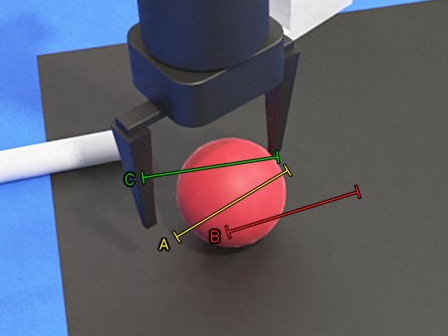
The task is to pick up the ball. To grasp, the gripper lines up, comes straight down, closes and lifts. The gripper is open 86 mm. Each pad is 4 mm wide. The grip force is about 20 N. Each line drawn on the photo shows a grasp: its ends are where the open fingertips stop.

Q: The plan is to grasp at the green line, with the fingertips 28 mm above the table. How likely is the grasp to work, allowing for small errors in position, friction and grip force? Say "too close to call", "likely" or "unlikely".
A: unlikely
